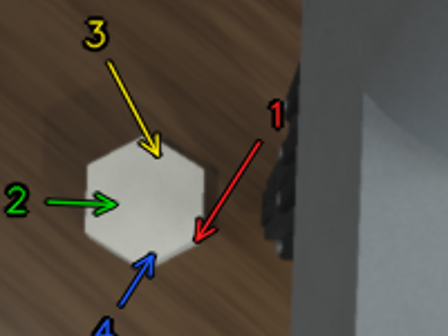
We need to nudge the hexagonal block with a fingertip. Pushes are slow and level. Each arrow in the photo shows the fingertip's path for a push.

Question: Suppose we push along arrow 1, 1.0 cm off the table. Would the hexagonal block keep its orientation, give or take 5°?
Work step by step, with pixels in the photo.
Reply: The push goes from (259, 142) to (197, 239).
In the photo, it goes mostly down.
The center of mass is at (145, 205).
The push's line passes right of the center of mass.
Pushing down, right of the center of mass, turns it clockwise.
Answer: No.
